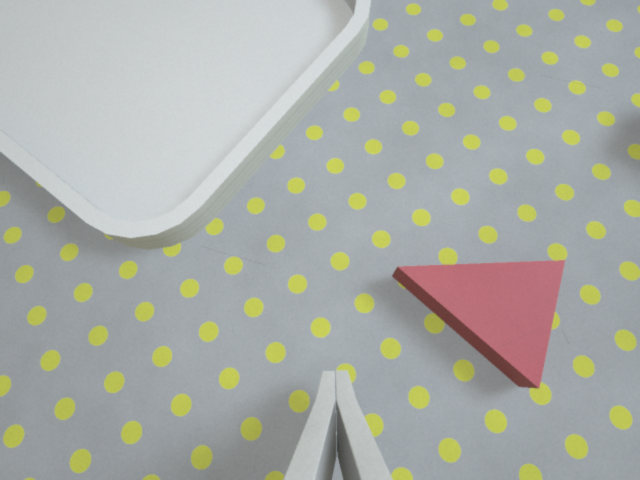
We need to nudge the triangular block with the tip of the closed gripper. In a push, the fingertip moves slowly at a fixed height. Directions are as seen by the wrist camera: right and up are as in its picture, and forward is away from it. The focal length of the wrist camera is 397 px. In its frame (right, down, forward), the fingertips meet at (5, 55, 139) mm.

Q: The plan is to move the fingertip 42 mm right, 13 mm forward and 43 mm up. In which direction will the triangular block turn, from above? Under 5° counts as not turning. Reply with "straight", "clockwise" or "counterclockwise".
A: clockwise
